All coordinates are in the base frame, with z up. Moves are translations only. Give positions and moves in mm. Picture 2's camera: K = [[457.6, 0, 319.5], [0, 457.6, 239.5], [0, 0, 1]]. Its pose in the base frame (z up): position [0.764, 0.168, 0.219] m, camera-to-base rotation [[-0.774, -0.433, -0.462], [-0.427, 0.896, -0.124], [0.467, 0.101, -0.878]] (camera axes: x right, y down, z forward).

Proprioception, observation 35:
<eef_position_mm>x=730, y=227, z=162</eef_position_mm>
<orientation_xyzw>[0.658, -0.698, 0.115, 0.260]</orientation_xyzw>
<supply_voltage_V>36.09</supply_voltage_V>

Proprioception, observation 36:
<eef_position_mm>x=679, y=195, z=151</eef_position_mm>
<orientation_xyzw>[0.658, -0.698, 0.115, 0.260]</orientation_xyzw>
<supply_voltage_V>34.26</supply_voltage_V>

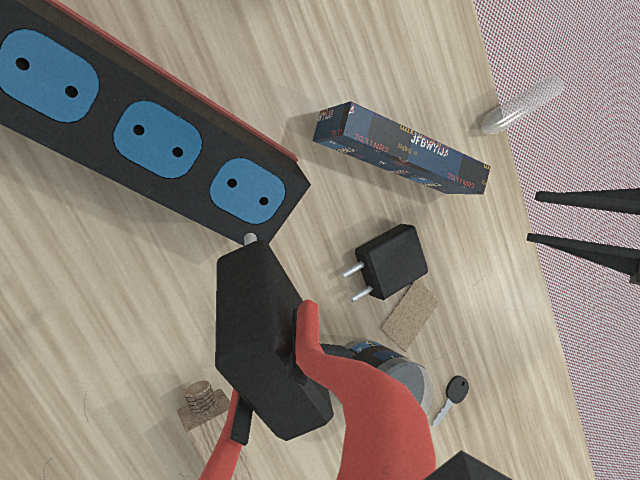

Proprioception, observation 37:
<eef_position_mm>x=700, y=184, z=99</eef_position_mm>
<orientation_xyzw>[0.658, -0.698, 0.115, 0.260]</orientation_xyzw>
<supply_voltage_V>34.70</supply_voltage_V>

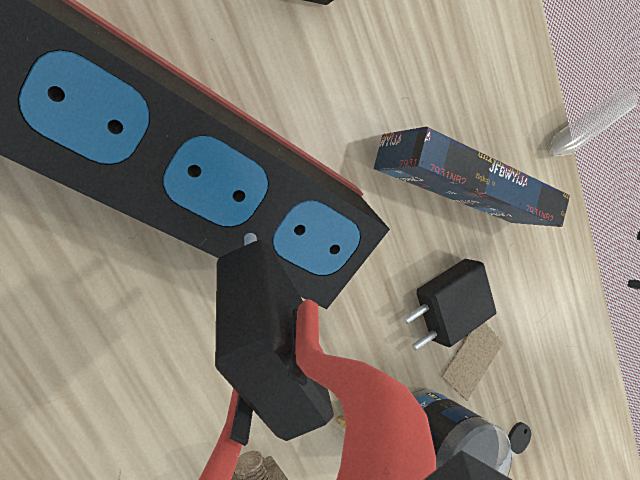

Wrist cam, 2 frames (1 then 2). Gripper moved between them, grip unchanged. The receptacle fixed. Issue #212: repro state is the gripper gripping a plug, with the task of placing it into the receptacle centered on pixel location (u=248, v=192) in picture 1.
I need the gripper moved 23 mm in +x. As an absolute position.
x=723, y=184, z=99
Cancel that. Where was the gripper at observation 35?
x=730, y=227, z=162
